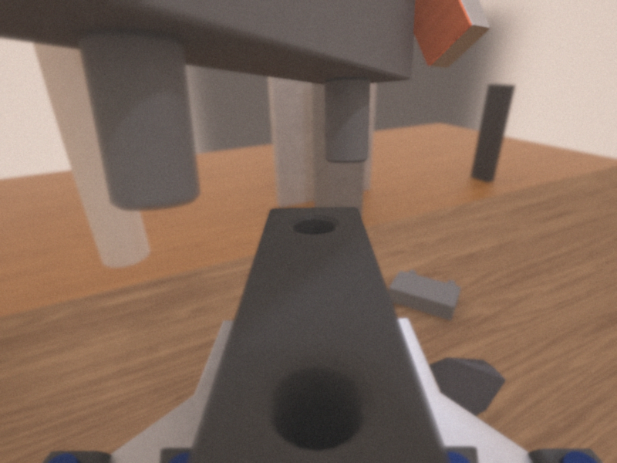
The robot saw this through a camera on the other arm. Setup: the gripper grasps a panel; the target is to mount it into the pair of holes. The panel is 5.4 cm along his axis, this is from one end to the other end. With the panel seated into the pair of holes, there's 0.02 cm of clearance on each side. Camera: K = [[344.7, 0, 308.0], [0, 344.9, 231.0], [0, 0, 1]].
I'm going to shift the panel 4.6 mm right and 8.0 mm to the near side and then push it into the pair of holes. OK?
Not yet. Swing the panel's tail end 6.1° to the near side, pivoting on its leading end. Twist it 33.0° counterclockwise, as seen from its tail end. Then make that move, and push it straight in.
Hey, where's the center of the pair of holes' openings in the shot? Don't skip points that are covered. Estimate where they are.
(314, 277)
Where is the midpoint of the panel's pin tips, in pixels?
(282, 175)
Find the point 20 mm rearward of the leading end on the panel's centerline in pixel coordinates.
(275, 33)
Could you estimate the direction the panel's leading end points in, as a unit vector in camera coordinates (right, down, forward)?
[0.02, 0.95, 0.30]
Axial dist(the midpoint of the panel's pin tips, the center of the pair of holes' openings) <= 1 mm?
no
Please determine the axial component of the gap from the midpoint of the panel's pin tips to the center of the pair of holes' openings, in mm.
14.2 mm
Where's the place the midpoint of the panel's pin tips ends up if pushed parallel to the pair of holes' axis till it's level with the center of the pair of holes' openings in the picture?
(286, 255)
